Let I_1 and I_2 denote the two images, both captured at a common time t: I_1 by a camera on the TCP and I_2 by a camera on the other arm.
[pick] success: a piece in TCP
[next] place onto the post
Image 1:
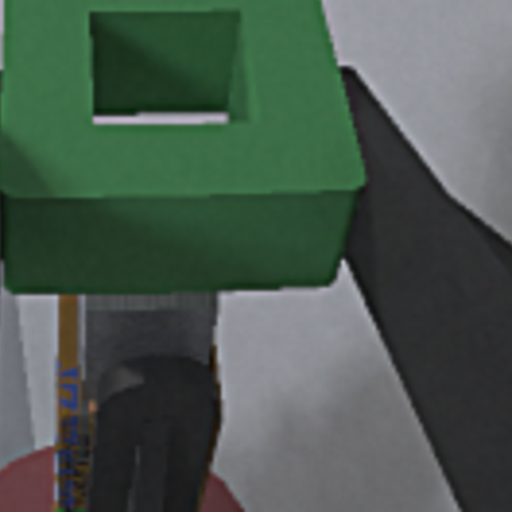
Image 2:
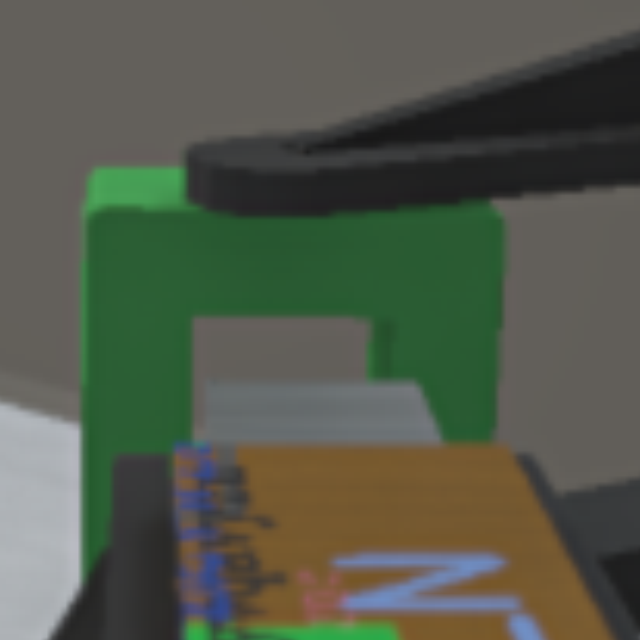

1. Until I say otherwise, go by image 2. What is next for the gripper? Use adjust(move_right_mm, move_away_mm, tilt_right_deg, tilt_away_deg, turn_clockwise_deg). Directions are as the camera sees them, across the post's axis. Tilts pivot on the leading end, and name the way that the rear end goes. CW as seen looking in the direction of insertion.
adjust(0.0, -0.2, 0, 0, 0)
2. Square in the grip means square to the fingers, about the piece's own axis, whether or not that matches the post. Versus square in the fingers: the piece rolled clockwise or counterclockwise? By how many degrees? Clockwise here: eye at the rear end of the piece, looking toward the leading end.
0°
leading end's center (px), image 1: (161,168)
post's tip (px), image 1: (149,256)
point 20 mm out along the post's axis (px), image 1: (162,138)
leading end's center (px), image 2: (291,413)
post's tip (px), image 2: (307,480)
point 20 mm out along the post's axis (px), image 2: (286,392)
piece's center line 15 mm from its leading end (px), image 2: (277,356)
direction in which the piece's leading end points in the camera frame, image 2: [-0.01, 0.19, -0.98]
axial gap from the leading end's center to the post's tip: 15.4 mm
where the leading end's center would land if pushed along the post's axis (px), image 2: (307,483)
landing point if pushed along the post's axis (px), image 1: (151,256)
